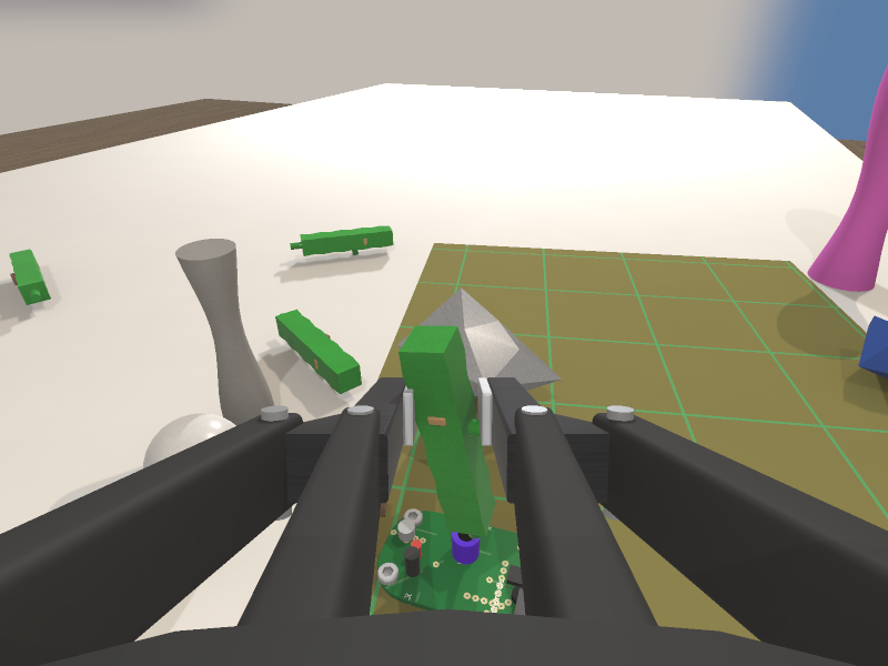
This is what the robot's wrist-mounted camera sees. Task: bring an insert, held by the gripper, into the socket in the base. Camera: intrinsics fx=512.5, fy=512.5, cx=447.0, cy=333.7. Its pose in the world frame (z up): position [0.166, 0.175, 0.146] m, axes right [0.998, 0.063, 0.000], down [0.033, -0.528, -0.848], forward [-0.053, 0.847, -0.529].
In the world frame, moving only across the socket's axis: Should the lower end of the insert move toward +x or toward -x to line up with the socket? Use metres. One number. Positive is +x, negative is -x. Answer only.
-0.003

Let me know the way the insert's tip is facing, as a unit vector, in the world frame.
[0.18, 0.01, -0.98]

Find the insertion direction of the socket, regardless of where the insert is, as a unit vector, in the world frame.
[0.00, 0.00, -1.00]

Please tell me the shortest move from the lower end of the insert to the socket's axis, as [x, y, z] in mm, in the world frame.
[-2.9, 1.3, 0.0]

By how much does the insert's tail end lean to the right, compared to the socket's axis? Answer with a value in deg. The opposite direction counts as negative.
-10.4

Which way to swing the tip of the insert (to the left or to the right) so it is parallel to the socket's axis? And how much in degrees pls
left, 10.4 degrees

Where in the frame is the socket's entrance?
(466, 534)

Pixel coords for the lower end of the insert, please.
(475, 532)

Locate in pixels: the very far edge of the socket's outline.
(466, 527)

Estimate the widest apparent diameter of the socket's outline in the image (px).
16 px

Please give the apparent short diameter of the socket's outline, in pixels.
14 px

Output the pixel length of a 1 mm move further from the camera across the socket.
2.8

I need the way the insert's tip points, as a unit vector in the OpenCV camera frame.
[0.18, 0.83, 0.52]

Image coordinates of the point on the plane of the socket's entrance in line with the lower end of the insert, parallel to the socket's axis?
(475, 538)

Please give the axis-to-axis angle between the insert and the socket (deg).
10.5 degrees
